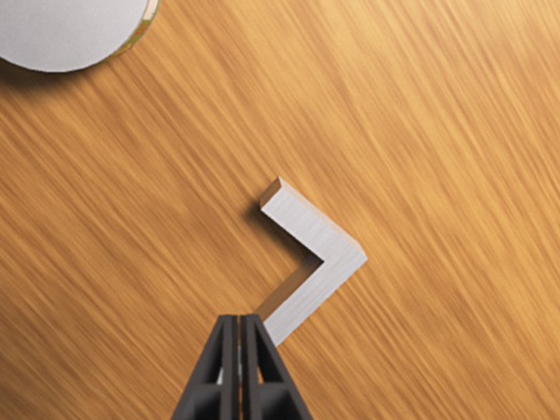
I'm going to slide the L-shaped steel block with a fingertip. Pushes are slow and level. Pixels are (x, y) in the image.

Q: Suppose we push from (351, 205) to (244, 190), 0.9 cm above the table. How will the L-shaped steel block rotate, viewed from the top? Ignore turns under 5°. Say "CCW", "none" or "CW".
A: CCW
